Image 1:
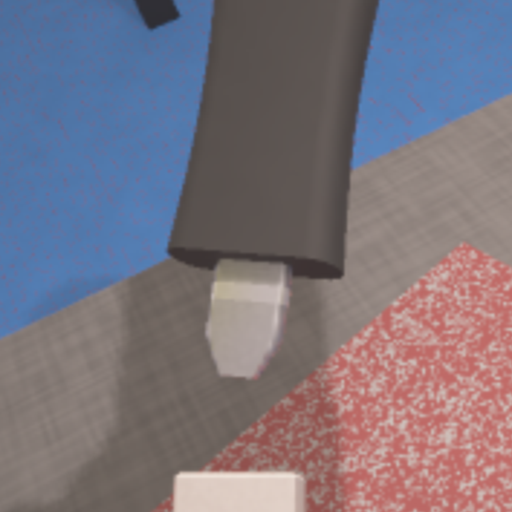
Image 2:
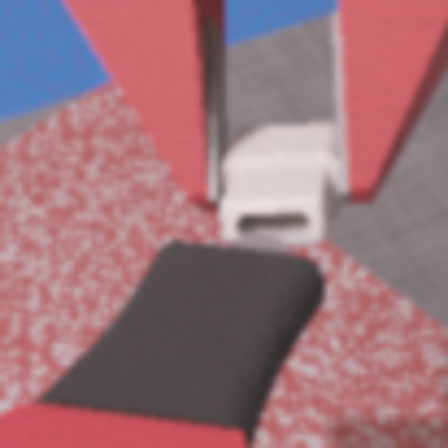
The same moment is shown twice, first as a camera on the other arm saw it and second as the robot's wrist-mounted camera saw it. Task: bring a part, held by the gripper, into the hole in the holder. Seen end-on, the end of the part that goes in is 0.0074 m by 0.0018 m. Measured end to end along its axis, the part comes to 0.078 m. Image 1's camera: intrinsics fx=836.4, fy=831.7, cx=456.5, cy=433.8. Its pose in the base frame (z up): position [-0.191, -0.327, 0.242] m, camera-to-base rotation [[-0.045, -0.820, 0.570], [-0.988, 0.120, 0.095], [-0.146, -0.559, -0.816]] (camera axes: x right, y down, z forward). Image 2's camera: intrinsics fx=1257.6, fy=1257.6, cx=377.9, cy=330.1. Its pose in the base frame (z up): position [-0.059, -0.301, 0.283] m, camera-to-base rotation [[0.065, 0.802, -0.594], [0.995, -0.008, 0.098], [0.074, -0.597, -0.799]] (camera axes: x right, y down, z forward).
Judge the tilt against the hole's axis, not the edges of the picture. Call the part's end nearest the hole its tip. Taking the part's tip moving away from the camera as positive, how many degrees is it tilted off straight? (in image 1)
2°
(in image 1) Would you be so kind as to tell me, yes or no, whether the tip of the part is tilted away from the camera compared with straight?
Yes
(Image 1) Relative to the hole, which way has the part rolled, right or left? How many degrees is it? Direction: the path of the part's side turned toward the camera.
Left, 7°
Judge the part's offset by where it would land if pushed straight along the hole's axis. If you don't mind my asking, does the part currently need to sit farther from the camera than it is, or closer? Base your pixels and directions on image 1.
farther
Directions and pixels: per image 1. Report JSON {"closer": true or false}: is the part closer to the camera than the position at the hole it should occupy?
{"closer": true}
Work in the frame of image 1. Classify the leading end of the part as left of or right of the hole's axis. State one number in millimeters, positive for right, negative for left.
-0.6
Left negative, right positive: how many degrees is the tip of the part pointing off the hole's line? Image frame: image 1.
-7°
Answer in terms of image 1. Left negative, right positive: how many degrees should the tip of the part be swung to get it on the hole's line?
7°
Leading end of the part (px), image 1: (238, 377)
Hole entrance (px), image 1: (242, 474)
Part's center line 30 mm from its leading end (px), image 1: (285, 68)
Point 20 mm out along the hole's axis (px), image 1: (247, 264)
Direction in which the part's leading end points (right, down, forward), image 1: [-0.12, 0.99, -0.10]
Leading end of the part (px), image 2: (264, 238)
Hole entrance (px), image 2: (272, 224)
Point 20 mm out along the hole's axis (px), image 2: (253, 298)
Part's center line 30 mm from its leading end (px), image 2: (180, 372)
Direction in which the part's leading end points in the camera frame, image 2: [0.14, -0.42, 0.90]
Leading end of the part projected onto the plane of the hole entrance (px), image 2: (272, 209)
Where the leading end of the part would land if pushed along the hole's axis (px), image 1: (235, 473)
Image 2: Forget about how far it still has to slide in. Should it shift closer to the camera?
No
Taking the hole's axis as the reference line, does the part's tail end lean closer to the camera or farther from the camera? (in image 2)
Farther
